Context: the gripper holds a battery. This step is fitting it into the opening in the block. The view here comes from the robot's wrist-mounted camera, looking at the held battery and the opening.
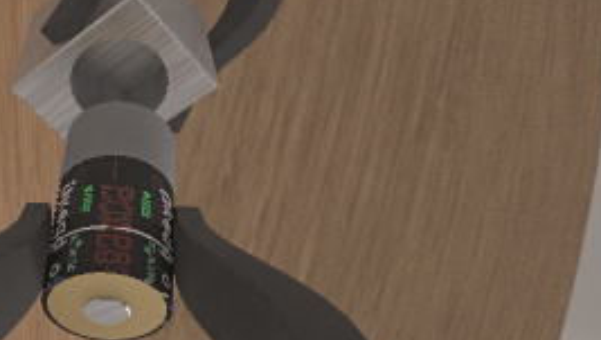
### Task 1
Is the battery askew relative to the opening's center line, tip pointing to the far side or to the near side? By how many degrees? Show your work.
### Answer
If it were straight, the battery would be seen about 34° from end-on
It's seen about 42° from end-on
Its tail end leans 42 - 34 = 8° to the far side, so its tip points to the near side
So: near side, 8°
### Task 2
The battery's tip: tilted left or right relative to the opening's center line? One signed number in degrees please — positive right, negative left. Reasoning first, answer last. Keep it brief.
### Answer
Tip at (120, 142)
50 mm back along its center line: (109, 273)
If it were straight, that would be at (119, 254)
The difference has a component of 9.4 px left
At about 3.94 px/mm, that's 9.4 / 3.94 = 2.4 mm
Its tail end leans asin(2.4 / 50) = 3° that way, so its tip points right
So: 3
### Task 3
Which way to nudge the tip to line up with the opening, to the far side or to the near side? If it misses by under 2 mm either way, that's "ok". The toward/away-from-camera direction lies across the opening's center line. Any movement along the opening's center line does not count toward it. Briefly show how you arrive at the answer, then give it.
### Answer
Tip at (120, 142), opening at (119, 82)
Gap along the axis ≈ 31.4 mm
Pushed straight in, it lands at (121, 92)
Its miss has a component of 9.6 px to the far side
Scale that way ≈ 2.53 px/mm
Offset = 9.6 / 2.53 = 3.8 mm
So: near side
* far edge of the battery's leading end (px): (120, 180)
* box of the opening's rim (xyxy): [70, 37, 168, 124]
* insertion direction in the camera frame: [0.00, -0.59, 0.81]
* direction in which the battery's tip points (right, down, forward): [0.05, -0.70, 0.71]
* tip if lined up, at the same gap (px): (118, 132)
